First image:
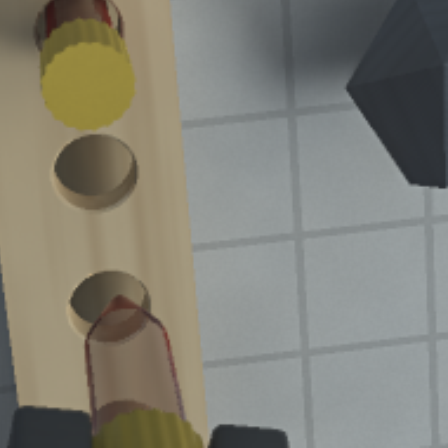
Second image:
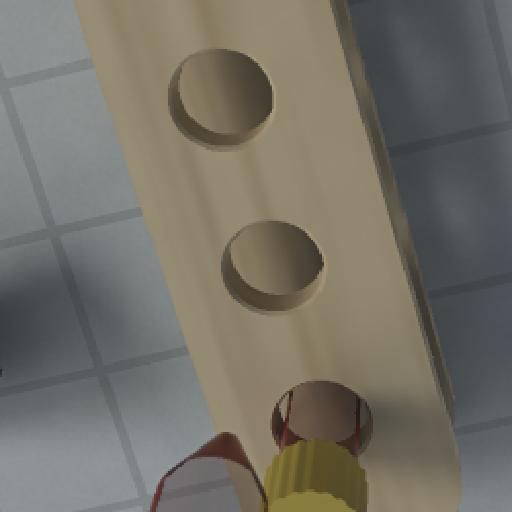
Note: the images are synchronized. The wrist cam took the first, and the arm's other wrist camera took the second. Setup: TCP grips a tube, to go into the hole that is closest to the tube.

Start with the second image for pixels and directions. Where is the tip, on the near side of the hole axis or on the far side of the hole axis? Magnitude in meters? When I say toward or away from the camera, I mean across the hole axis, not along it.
0.0005 m to the far side
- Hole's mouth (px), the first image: [94, 173]
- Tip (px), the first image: [120, 304]
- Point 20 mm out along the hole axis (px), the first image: [103, 232]
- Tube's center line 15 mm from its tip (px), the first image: [130, 369]
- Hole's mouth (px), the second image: [274, 268]
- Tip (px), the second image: [226, 444]
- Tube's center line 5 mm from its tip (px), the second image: [218, 474]
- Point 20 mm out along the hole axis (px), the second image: [256, 341]
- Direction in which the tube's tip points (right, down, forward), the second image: [0.00, -0.22, 0.97]
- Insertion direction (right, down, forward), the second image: [0.00, -0.22, 0.97]
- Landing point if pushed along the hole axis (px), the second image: [269, 270]
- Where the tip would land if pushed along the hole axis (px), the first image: [98, 172]

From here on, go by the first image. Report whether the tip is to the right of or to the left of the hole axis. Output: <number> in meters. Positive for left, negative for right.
-0.0008

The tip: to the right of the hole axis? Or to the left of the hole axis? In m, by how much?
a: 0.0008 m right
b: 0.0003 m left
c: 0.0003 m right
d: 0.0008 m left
a

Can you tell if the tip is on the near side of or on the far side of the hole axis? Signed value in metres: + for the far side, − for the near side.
-0.0001
